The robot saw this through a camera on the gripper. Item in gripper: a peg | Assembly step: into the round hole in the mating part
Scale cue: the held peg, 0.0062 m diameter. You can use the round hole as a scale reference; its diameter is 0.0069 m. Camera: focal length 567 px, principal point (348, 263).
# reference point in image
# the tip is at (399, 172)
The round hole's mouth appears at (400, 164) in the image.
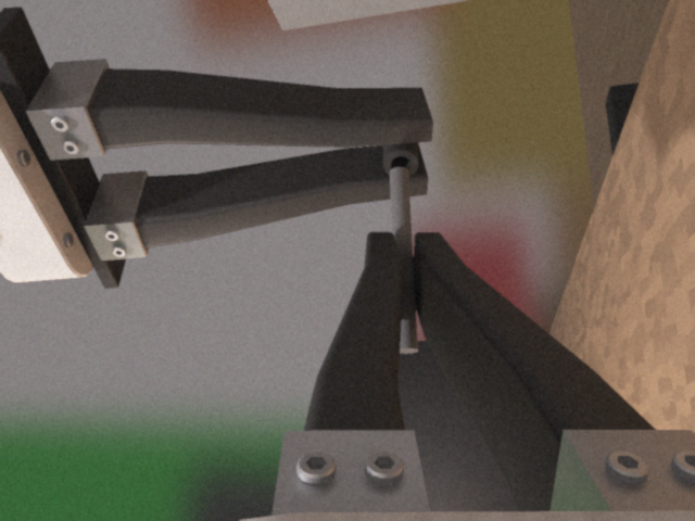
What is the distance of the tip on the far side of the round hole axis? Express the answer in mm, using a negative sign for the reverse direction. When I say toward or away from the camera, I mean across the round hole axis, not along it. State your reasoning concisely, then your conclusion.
Tip at (399, 172), round hole at (400, 164)
Gap along the axis ≈ 2.0 mm
Pushed straight in, it lands at (398, 168)
Its miss has a component of 3.5 px to the far side
Scale that way ≈ 2.43 px/mm
Offset = 3.5 / 2.43 = 1.4 mm
Answer: 1.4
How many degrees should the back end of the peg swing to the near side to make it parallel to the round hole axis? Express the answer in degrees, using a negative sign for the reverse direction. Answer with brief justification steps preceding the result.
If it were straight, the peg would be seen about 37° from end-on
It's seen about 58° from end-on
Its back end leans 58 - 37 = 21° to the far side, so its tip points to the near side
Answer: 21
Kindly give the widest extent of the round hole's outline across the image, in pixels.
21 px
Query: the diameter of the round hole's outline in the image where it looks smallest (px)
17 px
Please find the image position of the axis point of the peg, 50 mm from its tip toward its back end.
(405, 316)
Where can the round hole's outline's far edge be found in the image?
(401, 173)
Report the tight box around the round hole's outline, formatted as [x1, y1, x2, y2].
[390, 156, 411, 172]
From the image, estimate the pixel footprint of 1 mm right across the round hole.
3.0
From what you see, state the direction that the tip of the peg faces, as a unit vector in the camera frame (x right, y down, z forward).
[-0.01, -0.92, 0.39]
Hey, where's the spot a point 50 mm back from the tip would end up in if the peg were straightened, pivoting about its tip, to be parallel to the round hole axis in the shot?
(403, 285)
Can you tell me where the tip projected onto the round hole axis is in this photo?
(401, 168)
